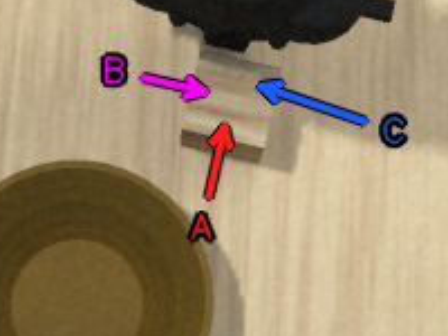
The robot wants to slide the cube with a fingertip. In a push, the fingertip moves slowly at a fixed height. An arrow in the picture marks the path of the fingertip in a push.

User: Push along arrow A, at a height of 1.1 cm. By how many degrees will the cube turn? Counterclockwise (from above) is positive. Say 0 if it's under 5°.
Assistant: 0
